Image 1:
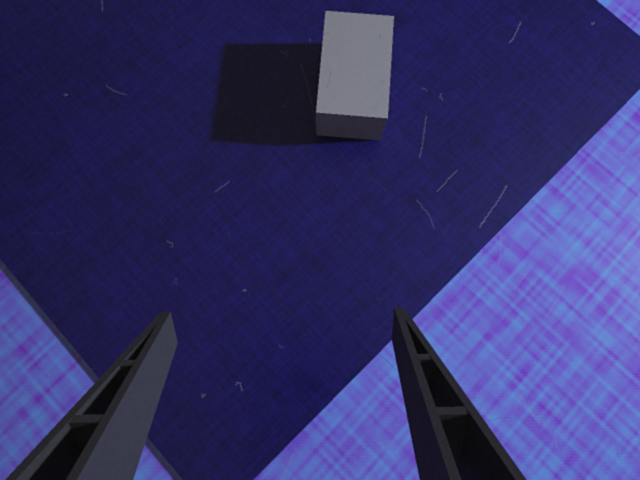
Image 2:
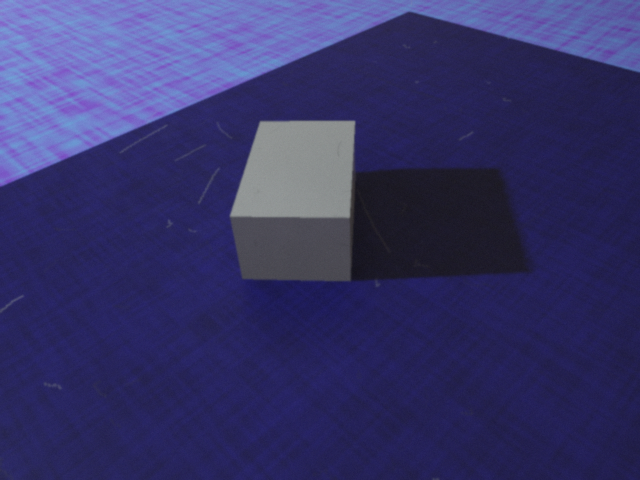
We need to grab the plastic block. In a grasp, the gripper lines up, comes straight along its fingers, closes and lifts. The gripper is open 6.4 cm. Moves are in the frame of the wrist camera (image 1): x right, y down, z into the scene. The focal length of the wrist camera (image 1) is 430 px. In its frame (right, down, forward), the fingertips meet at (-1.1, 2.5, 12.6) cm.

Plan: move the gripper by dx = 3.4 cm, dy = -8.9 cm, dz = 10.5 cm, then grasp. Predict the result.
It's held firmly, and lifts cleanly.

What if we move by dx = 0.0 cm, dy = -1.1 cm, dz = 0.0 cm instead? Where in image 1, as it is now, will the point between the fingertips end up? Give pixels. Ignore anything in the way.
(283, 288)

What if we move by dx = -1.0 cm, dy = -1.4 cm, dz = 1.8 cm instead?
(257, 272)

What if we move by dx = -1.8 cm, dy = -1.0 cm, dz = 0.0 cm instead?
(222, 291)

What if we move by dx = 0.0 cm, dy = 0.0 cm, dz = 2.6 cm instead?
(289, 311)

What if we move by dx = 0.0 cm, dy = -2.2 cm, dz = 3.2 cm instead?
(291, 247)

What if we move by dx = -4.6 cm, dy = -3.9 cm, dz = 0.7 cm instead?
(136, 193)

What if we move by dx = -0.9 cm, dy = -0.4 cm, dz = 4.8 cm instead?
(272, 291)
